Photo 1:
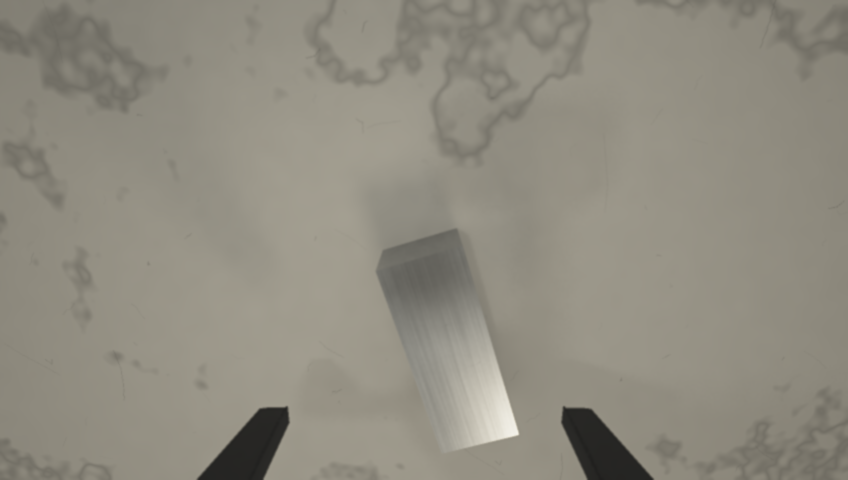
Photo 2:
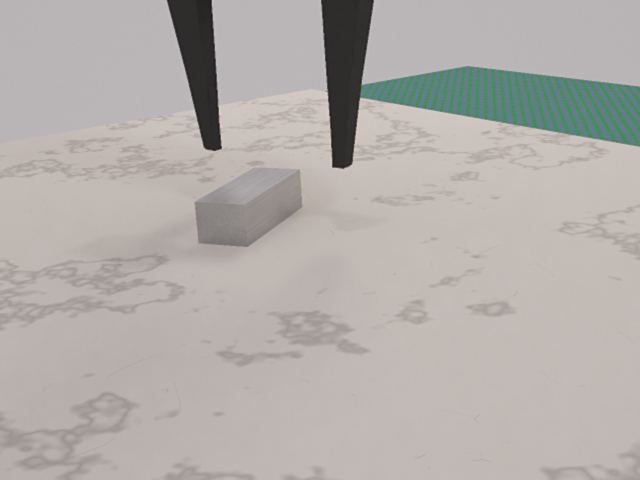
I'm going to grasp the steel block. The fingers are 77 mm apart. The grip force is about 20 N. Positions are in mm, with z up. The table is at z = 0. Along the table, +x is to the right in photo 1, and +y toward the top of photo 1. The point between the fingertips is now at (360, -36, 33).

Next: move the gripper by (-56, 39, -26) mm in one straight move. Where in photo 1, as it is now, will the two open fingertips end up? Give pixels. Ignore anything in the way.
(127, 253) and (368, 253)

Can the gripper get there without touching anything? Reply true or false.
false

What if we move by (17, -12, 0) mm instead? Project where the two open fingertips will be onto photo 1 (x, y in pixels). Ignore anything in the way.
(349, 447) and (615, 448)

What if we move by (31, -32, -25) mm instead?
(403, 441) and (614, 441)

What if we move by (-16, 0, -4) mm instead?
(239, 405) and (503, 405)

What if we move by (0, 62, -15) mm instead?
(286, 186) and (564, 186)
